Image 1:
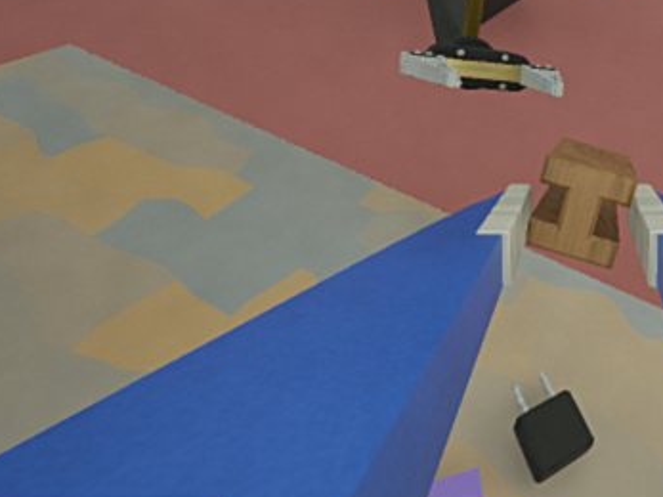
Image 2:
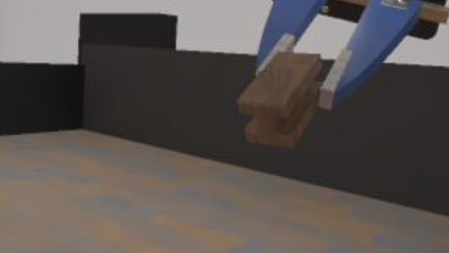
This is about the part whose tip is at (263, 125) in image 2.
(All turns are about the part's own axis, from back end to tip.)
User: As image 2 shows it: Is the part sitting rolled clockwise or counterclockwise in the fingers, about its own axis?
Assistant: counterclockwise
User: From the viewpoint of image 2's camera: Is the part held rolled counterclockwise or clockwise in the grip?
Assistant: counterclockwise
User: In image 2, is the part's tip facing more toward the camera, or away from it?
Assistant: toward
